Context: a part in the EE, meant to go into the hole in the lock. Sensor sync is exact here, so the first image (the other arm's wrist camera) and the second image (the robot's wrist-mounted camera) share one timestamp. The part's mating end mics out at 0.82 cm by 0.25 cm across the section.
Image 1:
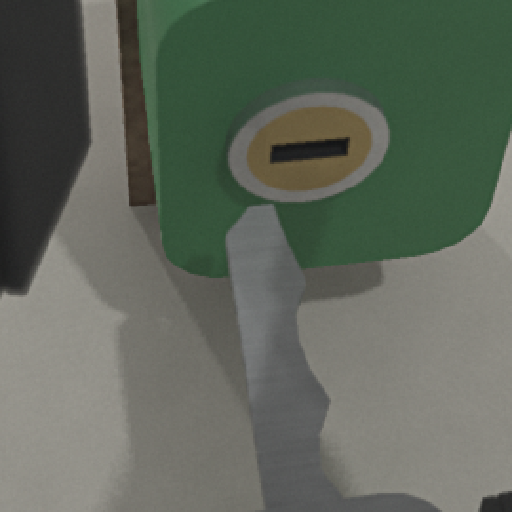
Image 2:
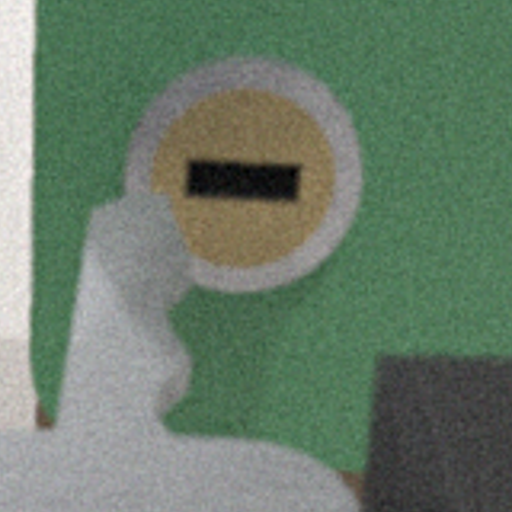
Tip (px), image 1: (260, 210)
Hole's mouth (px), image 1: (309, 150)
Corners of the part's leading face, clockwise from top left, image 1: (249, 206), (272, 203), (271, 215), (248, 218)
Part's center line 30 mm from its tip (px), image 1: (309, 501)
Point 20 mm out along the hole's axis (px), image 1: (347, 301)
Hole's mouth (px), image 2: (242, 180)
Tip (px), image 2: (151, 208)
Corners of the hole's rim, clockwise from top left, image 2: (186, 157), (302, 163), (298, 203), (183, 198)
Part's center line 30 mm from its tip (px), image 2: (126, 452)
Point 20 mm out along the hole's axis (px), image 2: (245, 274)
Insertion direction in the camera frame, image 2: [0.09, -0.50, 0.86]
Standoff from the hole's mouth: 7.7 mm
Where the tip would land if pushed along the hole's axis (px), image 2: (155, 176)
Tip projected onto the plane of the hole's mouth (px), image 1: (249, 155)
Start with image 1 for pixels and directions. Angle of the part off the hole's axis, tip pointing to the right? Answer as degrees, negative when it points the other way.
1.7
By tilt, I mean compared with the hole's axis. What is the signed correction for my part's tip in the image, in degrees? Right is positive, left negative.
-1.7°
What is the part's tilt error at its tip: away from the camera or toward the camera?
The tip is off by 8.9° toward the camera.
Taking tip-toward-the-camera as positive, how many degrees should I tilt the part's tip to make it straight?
-8.9 degrees
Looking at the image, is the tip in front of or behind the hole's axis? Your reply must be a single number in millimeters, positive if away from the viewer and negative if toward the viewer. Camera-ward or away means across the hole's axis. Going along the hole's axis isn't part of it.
-1.3
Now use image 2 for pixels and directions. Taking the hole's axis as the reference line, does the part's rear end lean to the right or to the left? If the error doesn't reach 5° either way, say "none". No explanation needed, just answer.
none
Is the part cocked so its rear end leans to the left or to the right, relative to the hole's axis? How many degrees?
Left, 0.2°
